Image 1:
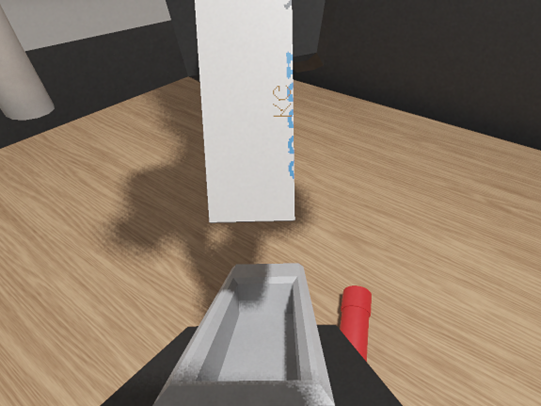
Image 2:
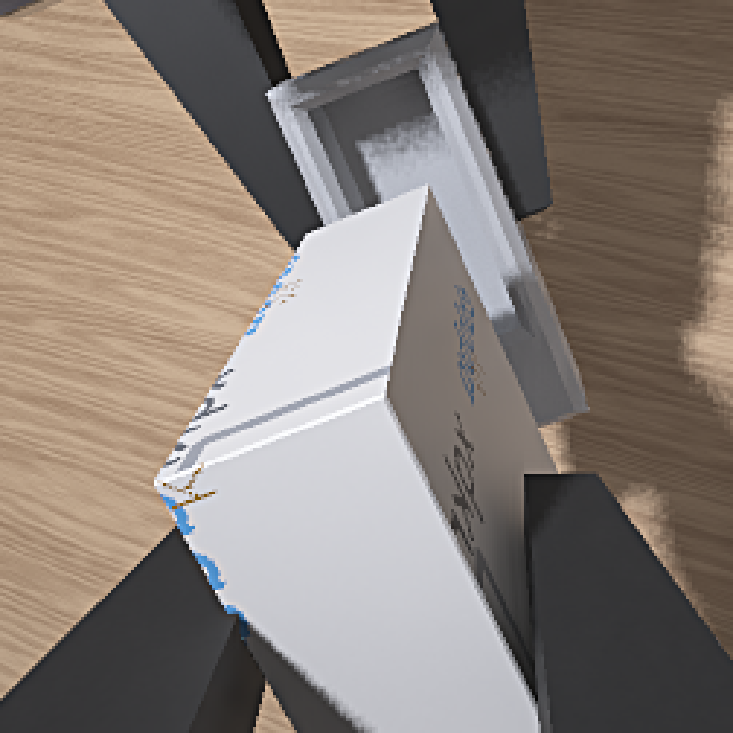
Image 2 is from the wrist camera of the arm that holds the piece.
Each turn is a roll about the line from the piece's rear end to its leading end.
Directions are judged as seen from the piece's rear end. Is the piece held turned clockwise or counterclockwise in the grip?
Counterclockwise
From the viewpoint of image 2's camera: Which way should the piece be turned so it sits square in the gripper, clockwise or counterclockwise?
Clockwise
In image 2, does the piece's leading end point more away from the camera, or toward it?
Away
